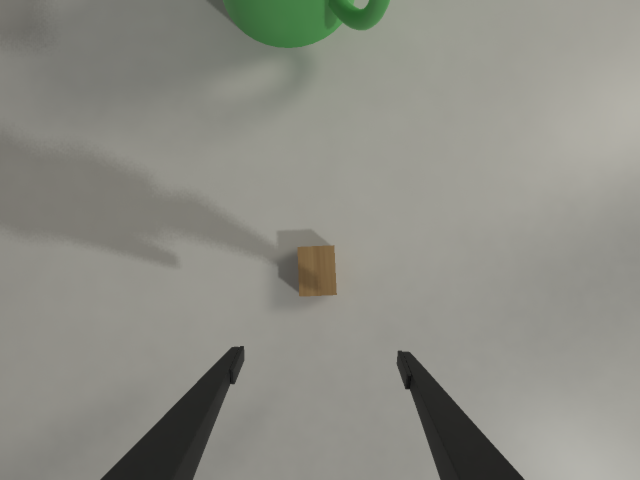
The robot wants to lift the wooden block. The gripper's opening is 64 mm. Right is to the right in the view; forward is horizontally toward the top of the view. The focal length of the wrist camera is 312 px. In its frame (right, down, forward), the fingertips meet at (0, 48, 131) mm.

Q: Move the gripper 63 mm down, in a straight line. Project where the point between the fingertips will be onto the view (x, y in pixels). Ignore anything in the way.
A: (321, 327)

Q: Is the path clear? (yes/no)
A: no

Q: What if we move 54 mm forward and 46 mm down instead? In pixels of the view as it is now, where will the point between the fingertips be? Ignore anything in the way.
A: (321, 238)

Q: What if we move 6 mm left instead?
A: (305, 354)

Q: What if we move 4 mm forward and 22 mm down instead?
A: (320, 333)

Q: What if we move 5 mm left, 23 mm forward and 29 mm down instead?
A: (312, 294)

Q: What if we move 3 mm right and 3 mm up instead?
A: (328, 356)
